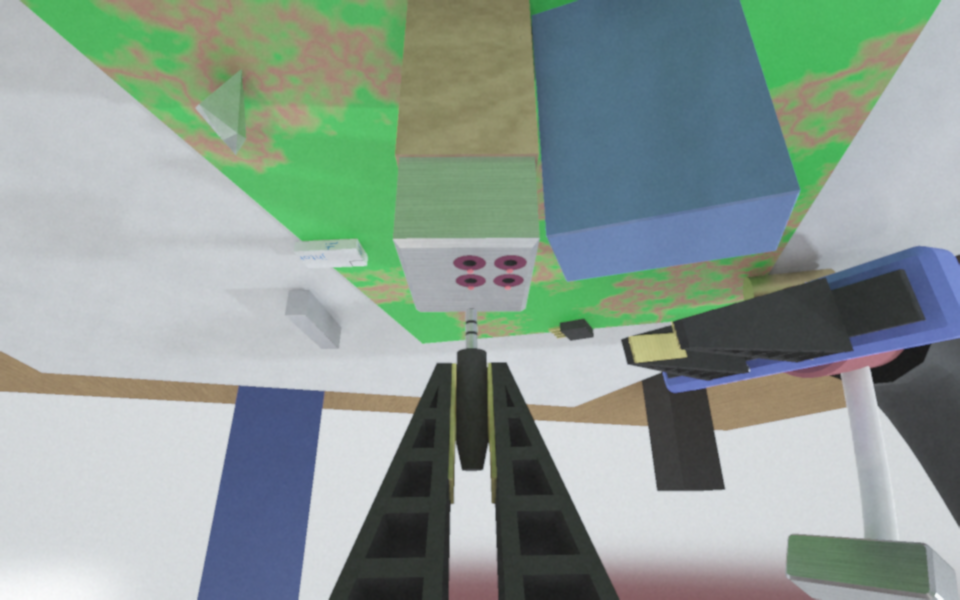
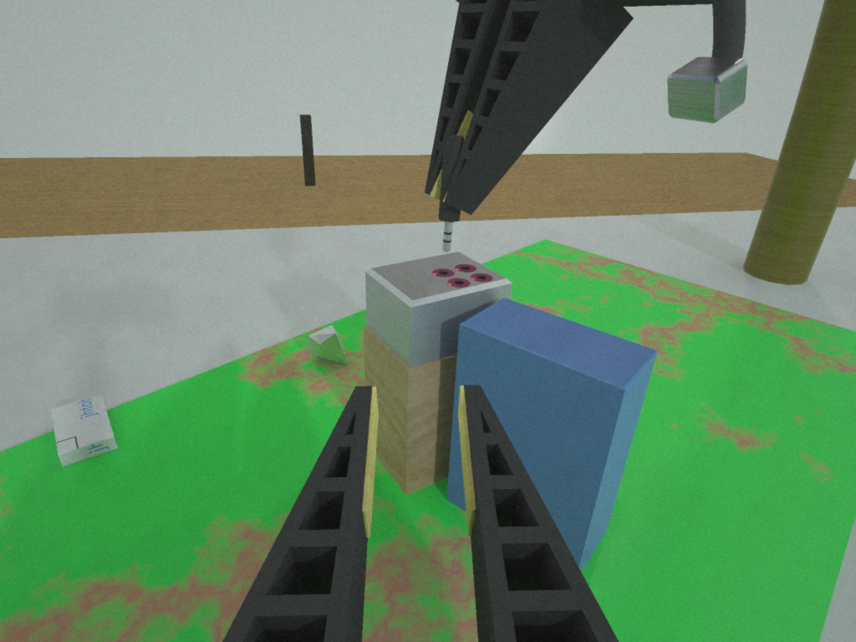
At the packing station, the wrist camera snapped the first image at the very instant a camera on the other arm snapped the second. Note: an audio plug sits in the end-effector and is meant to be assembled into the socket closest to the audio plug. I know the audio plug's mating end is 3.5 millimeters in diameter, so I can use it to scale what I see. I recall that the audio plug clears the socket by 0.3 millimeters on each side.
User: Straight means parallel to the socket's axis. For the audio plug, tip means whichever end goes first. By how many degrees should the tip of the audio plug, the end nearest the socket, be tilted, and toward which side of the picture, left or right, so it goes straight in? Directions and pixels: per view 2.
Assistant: 1.8° to the right

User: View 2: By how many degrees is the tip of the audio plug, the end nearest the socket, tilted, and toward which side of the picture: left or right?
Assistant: 1.8° to the left

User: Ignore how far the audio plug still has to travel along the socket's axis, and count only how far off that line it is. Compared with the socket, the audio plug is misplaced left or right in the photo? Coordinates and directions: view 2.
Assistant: Right
